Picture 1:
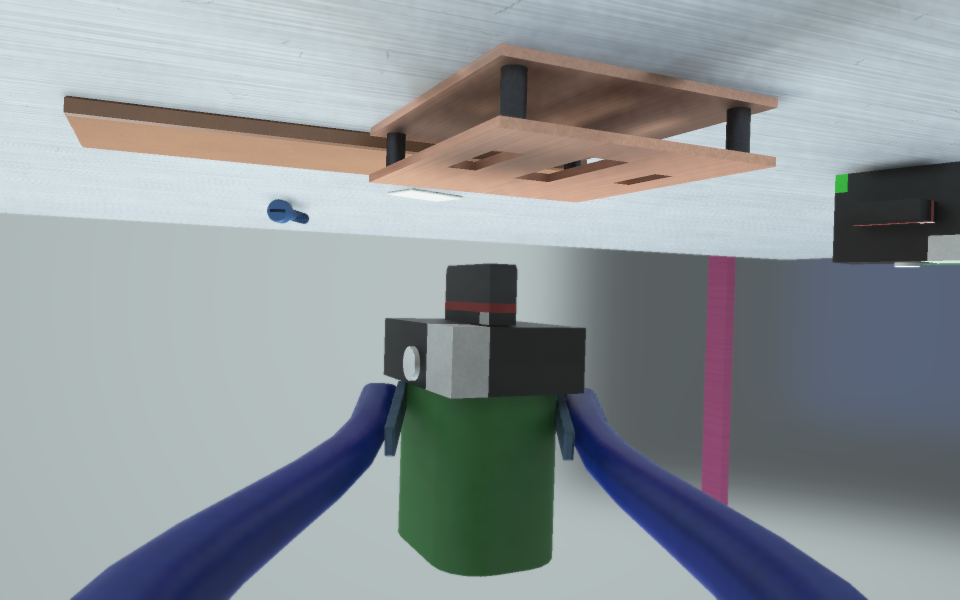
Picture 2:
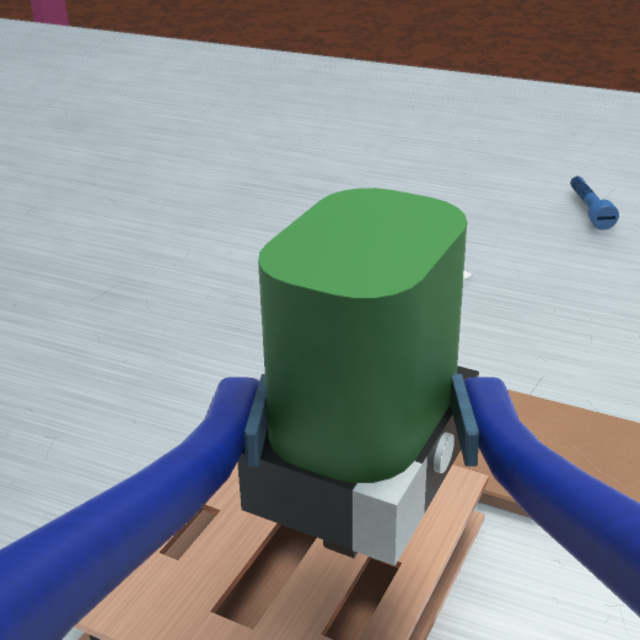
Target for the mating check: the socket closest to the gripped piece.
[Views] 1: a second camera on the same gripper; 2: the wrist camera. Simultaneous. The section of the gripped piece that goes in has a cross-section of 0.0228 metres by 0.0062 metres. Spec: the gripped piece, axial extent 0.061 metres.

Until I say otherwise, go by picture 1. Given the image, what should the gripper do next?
It's lined up and straight, so slide it straight in.
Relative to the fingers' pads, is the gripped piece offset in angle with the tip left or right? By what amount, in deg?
0.2 degrees right
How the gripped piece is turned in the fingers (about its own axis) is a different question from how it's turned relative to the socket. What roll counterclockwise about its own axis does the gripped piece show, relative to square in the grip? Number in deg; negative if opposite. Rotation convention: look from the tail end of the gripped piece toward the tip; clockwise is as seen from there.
-25.3
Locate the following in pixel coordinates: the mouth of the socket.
(483, 161)
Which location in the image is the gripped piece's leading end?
(480, 265)
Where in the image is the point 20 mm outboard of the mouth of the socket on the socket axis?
(481, 252)
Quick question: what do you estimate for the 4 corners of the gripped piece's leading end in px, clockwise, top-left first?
(448, 265), (490, 263), (515, 264), (471, 266)
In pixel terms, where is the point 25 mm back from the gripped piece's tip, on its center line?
(476, 379)
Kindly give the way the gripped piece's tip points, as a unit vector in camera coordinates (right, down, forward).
[0.03, -1.00, -0.01]
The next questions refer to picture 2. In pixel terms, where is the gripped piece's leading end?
(364, 514)
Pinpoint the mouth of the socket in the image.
(363, 597)
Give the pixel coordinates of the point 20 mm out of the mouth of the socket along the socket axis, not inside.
(363, 526)
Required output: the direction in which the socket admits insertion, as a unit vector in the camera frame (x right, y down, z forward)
[-0.01, 0.87, 0.49]
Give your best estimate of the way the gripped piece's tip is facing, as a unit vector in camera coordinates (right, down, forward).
[0.00, 0.87, 0.49]
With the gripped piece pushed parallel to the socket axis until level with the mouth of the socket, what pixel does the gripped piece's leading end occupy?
(363, 596)
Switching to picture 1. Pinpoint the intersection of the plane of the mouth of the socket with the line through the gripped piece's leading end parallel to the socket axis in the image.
(483, 161)
